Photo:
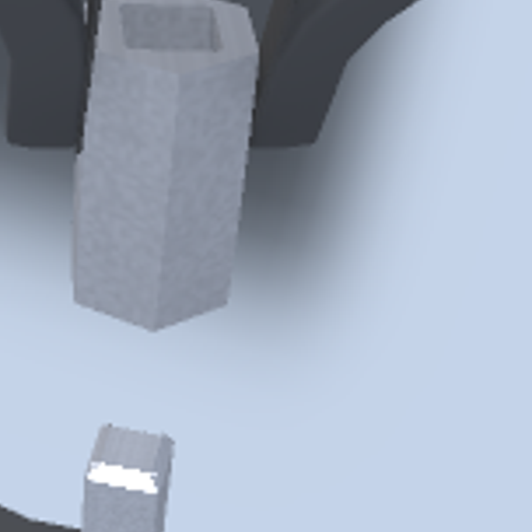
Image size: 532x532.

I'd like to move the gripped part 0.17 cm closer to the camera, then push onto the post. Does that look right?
Not yet. Swing the gripped part's tail end 4° closer to the camera, pivoting on its leading end. Roll it 15° clockwise, as seen from its tail end. Then make that move, and slide it straight on.
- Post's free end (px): (130,449)
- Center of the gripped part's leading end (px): (147,279)
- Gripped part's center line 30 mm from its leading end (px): (169,42)
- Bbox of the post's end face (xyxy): [92, 421, 168, 479]
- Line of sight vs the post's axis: 43°
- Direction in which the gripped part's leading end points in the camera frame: [0.01, 0.83, 0.55]
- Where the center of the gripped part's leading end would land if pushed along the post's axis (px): (133,440)
